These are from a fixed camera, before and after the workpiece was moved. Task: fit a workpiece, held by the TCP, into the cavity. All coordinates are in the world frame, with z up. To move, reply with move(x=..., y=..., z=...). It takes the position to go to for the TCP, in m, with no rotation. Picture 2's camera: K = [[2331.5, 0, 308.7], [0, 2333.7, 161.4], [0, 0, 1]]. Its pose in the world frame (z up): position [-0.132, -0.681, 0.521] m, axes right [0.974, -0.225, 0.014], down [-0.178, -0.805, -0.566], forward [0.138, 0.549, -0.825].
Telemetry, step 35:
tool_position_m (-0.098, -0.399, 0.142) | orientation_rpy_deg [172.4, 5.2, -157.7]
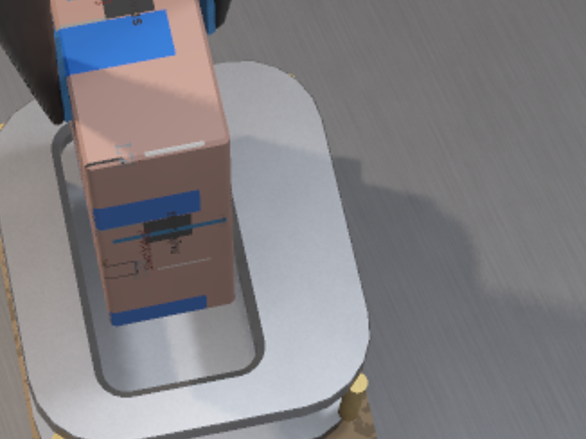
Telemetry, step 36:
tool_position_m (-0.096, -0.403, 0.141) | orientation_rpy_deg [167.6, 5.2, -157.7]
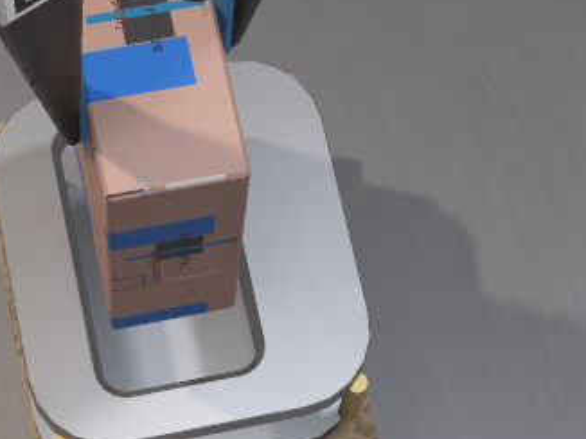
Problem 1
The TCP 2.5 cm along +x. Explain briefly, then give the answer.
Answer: Now at (-0.096, -0.403, 0.141)
Move by (0.025, 0.000, 0.000)
x: -0.096 + 0.025 = -0.071
y: -0.403 + 0.000 = -0.403
z: 0.141 + 0.000 = 0.141
=> move(x=-0.071, y=-0.403, z=0.141)
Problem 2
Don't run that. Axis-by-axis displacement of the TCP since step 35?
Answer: (0.002, -0.004, -0.001)
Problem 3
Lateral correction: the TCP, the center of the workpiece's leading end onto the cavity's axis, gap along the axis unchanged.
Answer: move(x=-0.095, y=-0.406, z=0.140)
